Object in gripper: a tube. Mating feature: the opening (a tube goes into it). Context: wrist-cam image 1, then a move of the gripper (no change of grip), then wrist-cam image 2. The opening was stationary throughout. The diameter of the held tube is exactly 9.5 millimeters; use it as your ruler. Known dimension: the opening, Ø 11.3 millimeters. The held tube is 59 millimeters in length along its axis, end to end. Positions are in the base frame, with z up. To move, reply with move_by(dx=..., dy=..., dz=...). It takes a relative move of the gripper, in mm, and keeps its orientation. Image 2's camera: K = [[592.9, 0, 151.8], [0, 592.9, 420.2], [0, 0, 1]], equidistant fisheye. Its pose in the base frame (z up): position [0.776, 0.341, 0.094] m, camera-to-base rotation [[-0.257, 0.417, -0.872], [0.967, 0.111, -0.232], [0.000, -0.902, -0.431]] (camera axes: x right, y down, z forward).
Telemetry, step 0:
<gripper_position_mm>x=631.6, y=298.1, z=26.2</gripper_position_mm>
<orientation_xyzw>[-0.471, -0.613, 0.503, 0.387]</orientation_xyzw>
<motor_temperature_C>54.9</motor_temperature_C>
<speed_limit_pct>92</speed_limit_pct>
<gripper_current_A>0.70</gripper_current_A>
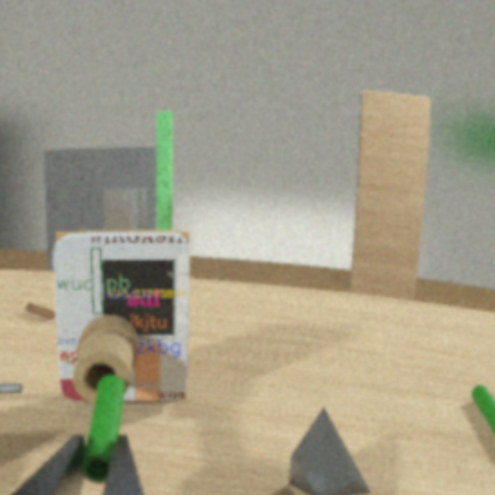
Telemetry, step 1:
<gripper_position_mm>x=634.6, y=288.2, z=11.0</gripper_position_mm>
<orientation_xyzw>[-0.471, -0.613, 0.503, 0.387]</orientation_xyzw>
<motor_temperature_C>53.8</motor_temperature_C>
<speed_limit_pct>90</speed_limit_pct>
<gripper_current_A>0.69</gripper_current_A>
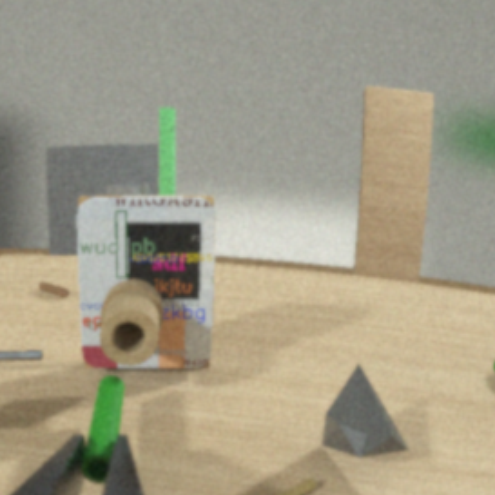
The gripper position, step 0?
x=631.6, y=298.1, z=26.2
